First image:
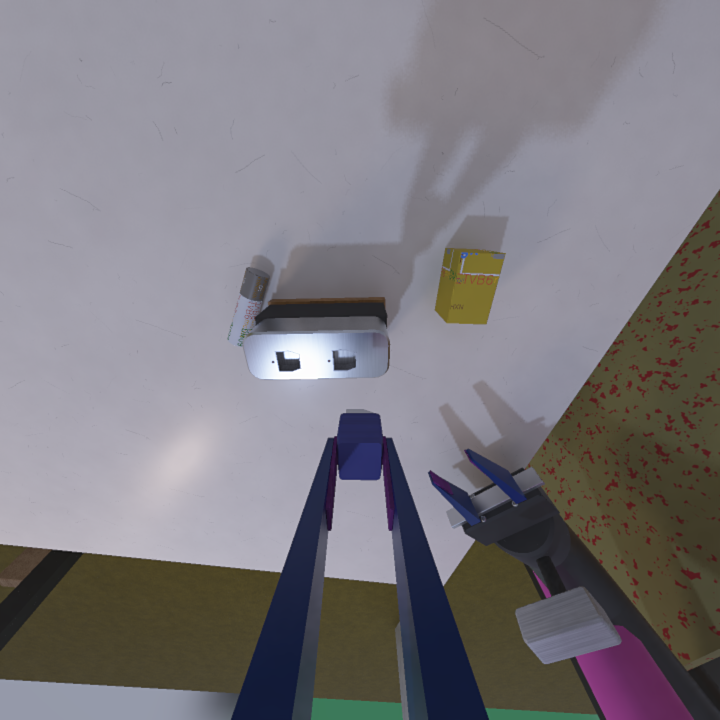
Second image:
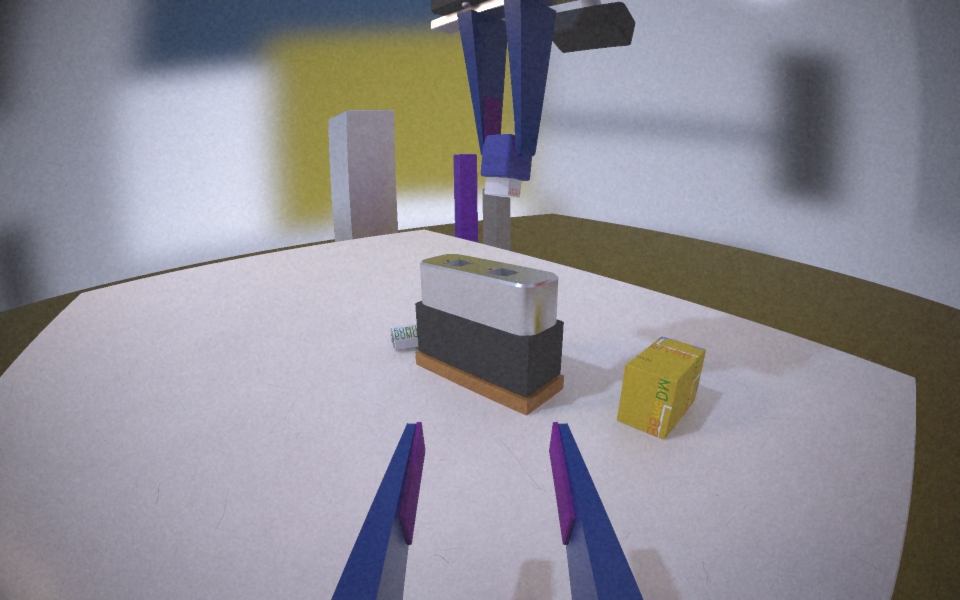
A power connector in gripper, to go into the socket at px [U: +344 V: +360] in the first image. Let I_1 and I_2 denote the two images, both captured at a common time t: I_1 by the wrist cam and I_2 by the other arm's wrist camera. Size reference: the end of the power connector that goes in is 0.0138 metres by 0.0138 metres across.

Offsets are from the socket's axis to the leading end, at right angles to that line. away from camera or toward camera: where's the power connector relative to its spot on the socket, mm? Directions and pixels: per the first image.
away from camera, 10.8 mm

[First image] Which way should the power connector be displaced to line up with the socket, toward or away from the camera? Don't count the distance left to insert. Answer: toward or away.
toward

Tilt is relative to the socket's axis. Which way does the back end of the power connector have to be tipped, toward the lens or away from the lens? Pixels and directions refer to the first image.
Away from the lens

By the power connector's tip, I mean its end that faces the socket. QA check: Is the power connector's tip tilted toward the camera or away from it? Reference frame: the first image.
The tip is tilted 9° away from the camera.

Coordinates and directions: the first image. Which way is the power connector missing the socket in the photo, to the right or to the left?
It's missing it to the right.

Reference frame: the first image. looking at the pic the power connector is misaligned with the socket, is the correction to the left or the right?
to the left

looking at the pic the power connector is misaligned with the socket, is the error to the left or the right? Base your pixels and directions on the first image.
to the right
